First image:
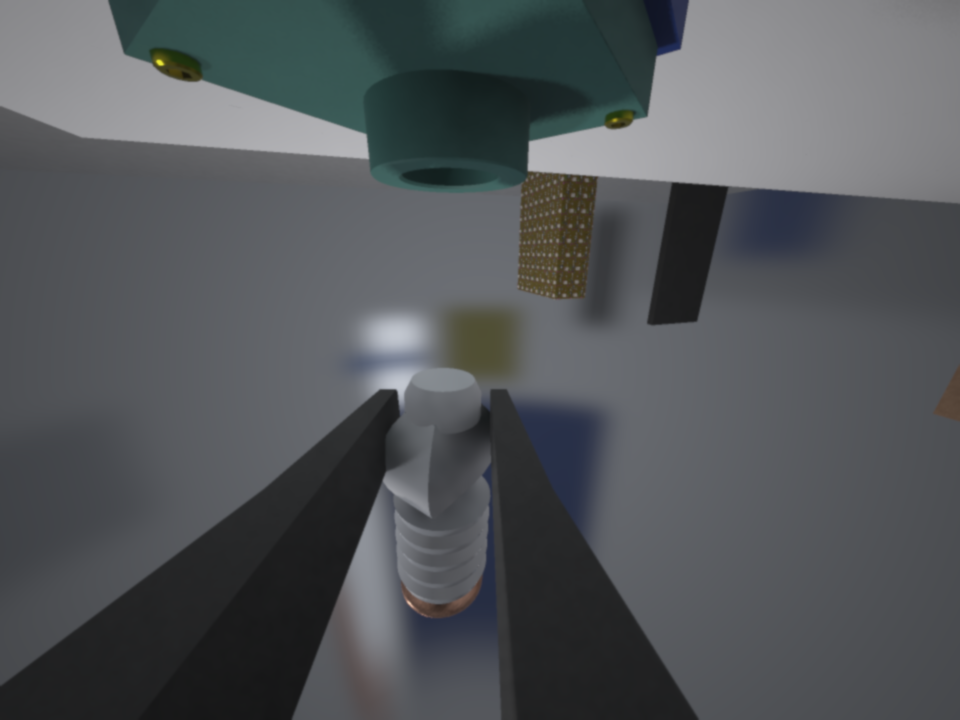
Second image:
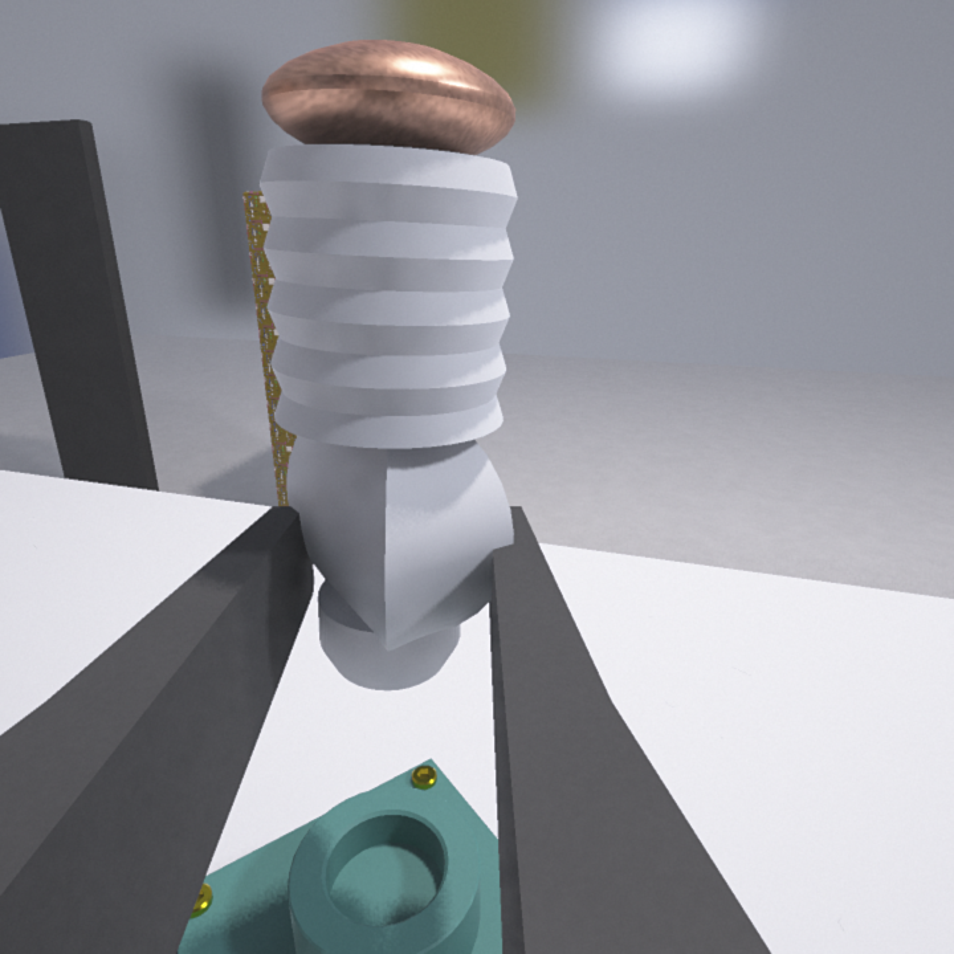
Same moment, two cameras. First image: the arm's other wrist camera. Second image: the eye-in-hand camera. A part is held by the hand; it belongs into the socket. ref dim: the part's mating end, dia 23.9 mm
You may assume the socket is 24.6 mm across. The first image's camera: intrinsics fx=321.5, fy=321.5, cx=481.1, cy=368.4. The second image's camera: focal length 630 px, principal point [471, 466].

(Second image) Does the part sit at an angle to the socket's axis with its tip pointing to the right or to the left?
Left

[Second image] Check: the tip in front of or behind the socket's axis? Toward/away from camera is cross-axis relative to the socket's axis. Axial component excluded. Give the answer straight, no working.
In front

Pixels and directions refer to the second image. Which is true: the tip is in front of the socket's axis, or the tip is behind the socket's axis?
In front

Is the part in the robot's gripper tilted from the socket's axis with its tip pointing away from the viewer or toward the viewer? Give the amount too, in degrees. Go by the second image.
0°
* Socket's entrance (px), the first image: [450, 180]
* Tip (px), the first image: [443, 378]
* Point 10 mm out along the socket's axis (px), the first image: [451, 222]
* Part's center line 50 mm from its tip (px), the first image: [442, 507]
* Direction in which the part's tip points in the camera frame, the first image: [0.05, -0.94, -0.34]
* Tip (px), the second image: [390, 653]
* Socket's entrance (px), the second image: [385, 862]
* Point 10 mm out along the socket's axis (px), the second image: [383, 827]
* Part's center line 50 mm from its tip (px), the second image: [391, 368]
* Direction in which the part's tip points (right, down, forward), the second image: [-0.05, 0.94, 0.34]
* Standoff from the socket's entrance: 54.2 mm
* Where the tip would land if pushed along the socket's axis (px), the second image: [402, 876]
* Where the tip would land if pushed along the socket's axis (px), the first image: [434, 177]

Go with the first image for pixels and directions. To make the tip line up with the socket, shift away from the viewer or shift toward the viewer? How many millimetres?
Away, 2.5 mm

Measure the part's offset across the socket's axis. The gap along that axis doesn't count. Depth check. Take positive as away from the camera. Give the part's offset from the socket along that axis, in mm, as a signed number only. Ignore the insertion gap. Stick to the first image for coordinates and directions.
-2.5
